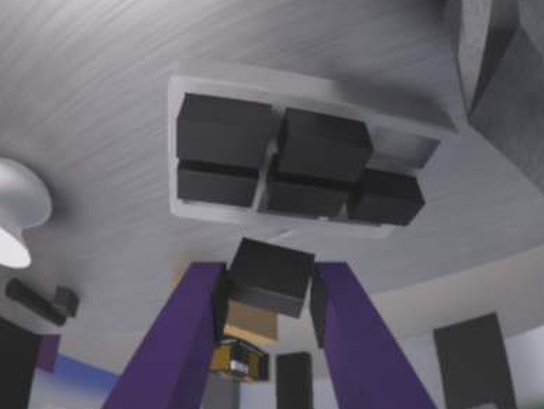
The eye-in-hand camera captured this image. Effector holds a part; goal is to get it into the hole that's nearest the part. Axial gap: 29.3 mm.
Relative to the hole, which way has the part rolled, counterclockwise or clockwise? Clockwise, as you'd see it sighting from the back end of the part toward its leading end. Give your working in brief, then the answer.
Across its leading end, its midline runs from (245, 248) to (312, 264)
Matched to the hole, that would run from (245, 244) to (310, 268)
So it's rolled about 11° counterclockwise
Final answer: counterclockwise

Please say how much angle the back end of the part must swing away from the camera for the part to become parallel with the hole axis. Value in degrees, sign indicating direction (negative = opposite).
5

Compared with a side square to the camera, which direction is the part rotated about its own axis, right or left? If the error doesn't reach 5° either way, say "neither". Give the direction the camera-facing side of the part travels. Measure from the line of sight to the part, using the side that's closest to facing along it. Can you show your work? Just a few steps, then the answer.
Across its leading end, its midline runs from (245, 248) to (312, 264)
Square to the camera, that would run from (245, 245) to (311, 267)
So it's rolled about 9° left
Final answer: left

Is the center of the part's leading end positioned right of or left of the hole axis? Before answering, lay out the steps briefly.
Leading end at (278, 256), hole at (291, 205)
Gap along the axis ≈ 29.3 mm
Pushed straight in, it lands at (277, 204)
Its miss has a component of 14.4 px left
Scale that way ≈ 2.05 px/mm
Offset = 14.4 / 2.05 = 7.0 mm
Final answer: left

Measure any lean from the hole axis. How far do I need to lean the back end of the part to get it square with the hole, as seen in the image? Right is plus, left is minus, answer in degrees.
16°

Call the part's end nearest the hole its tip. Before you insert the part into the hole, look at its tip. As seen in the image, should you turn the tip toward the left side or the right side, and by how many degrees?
The left side, 16 degrees

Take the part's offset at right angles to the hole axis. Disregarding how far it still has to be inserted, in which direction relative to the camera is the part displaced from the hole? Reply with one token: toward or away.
toward

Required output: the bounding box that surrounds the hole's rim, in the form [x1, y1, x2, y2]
[256, 189, 328, 220]

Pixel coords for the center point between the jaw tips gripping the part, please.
(269, 286)

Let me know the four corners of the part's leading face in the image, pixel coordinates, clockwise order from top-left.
(244, 237), (314, 254), (310, 274), (246, 258)

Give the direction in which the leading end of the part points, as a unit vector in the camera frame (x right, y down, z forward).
[0.28, -0.70, 0.66]

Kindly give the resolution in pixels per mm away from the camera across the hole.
1.3

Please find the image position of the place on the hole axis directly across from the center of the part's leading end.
(294, 258)

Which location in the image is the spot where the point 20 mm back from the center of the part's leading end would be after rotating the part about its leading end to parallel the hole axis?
(279, 299)
